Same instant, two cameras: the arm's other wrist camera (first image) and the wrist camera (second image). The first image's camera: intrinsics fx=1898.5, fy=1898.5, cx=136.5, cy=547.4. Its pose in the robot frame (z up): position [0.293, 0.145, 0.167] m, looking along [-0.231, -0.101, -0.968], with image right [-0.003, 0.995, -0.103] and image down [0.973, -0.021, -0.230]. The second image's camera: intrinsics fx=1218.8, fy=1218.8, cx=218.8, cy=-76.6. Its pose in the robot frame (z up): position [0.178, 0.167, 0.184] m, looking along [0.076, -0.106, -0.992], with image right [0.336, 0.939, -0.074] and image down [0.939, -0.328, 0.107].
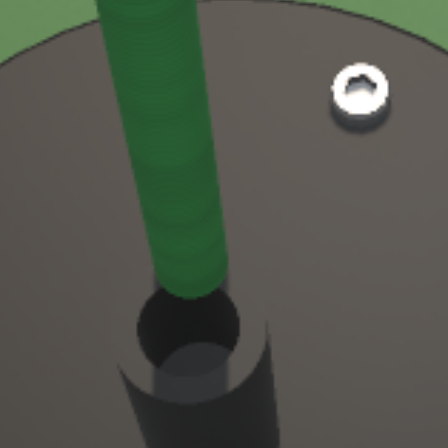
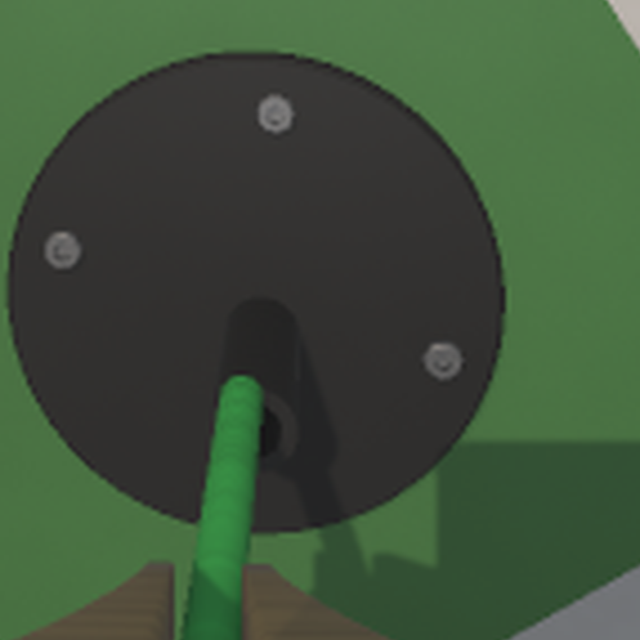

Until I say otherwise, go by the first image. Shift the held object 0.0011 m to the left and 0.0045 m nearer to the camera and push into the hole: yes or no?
Yes. It's already straight, so go ahead.
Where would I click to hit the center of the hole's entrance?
[188, 328]
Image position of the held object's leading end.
[191, 263]
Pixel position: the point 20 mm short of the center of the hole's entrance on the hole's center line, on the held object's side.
[162, 210]
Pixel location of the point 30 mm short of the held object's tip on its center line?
[152, 39]
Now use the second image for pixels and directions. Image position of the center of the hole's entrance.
[253, 431]
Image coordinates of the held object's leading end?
[241, 396]
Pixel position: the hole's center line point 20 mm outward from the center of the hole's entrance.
[244, 530]
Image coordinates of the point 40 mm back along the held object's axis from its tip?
[215, 607]
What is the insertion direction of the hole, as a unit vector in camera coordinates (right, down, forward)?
[0.07, -0.11, 0.99]
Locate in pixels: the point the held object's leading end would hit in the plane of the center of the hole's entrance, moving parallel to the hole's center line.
[241, 396]
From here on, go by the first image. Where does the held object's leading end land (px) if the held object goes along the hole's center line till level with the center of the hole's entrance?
[191, 264]
